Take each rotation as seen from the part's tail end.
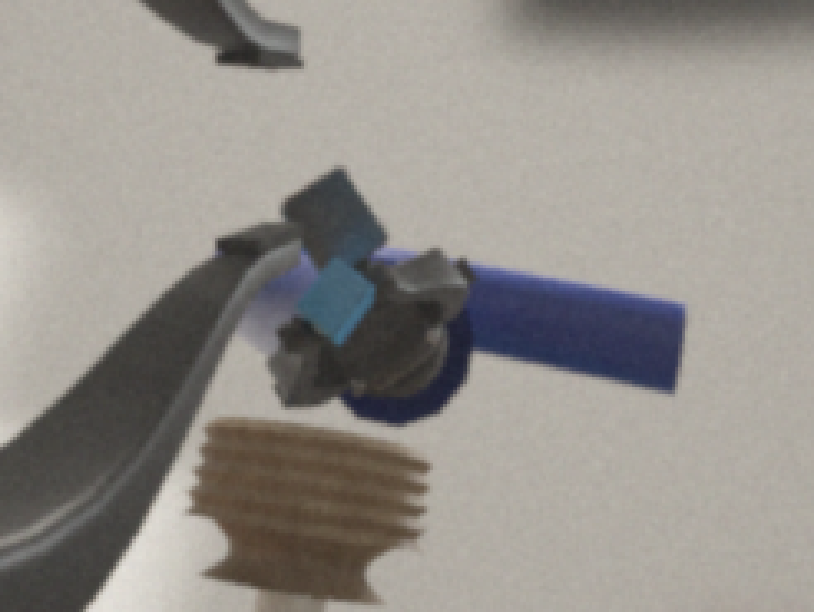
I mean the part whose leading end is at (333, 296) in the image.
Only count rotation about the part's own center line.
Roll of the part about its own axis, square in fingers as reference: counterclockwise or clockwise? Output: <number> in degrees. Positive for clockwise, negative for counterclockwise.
19.4
